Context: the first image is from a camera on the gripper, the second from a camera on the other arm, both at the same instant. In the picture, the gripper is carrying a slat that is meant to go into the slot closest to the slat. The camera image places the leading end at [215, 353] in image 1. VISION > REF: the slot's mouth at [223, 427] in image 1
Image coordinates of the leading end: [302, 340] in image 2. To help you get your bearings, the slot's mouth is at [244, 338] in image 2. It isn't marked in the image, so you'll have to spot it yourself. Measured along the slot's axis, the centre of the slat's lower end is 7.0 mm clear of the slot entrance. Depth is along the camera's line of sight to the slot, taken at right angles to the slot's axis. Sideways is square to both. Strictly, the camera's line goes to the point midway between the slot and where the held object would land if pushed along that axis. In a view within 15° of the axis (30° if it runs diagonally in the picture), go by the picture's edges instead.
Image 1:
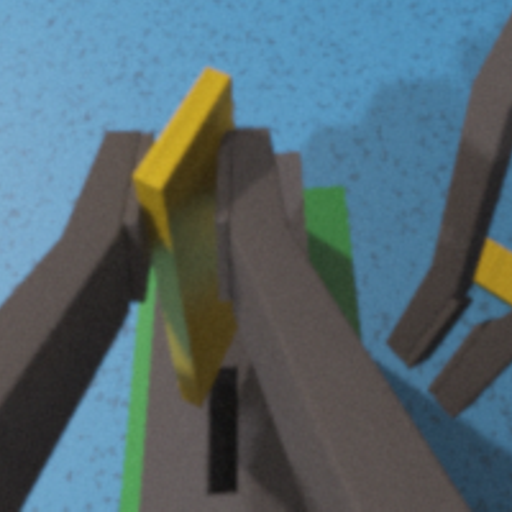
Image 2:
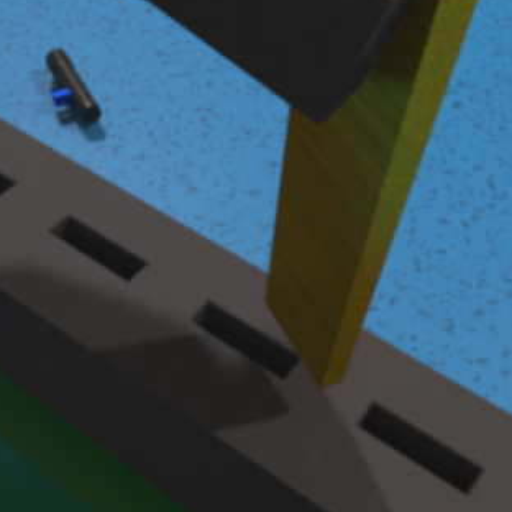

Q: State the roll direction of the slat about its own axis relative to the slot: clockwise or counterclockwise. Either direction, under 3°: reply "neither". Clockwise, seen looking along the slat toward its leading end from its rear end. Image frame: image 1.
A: clockwise
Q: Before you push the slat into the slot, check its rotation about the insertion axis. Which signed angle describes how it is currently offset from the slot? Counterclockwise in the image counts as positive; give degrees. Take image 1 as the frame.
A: -27°
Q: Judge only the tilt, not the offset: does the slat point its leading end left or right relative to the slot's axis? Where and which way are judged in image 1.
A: left
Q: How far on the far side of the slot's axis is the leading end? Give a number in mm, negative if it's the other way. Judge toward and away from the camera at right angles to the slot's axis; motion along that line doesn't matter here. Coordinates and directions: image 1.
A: +9.9
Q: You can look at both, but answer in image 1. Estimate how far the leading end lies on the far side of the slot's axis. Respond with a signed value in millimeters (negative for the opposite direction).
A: +9.9
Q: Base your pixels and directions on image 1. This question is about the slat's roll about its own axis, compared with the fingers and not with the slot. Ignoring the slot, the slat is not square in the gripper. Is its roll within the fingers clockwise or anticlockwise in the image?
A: Clockwise
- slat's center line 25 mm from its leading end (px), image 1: [207, 294]
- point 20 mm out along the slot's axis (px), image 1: [211, 390]
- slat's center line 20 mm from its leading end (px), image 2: [320, 261]
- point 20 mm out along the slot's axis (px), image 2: [253, 259]
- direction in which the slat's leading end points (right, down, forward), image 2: [-0.03, 0.51, 0.86]
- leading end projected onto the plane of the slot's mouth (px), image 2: [296, 364]
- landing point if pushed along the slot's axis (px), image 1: [219, 367]
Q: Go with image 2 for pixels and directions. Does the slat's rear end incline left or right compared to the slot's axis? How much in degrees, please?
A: 0°
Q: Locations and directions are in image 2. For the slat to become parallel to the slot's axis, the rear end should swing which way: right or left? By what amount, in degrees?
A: 0°
